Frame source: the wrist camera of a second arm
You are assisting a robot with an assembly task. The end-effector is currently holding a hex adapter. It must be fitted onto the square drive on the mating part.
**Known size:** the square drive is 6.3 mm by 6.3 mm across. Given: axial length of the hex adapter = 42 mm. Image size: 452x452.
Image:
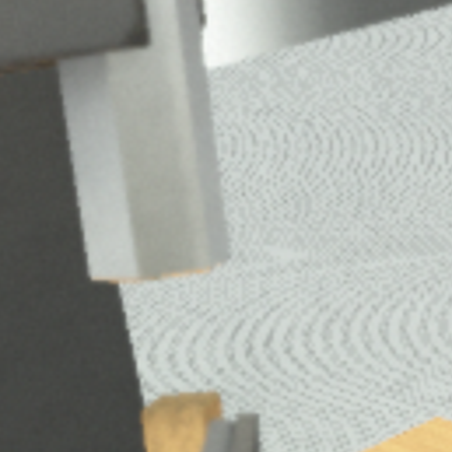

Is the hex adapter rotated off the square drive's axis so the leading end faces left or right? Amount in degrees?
0 degrees
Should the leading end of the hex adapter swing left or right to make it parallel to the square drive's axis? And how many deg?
0 degrees
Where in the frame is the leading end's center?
(162, 270)
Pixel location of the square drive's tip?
(180, 399)
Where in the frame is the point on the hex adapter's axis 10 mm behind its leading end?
(147, 164)
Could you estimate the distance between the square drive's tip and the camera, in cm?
14.6 cm
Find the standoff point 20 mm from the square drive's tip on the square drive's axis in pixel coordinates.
(151, 193)
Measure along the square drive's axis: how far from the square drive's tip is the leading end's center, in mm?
13 mm
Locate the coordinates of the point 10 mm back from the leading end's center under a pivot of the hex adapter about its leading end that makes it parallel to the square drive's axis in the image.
(147, 164)
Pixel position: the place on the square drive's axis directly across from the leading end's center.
(162, 270)
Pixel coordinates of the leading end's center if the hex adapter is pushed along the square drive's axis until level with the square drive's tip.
(180, 399)
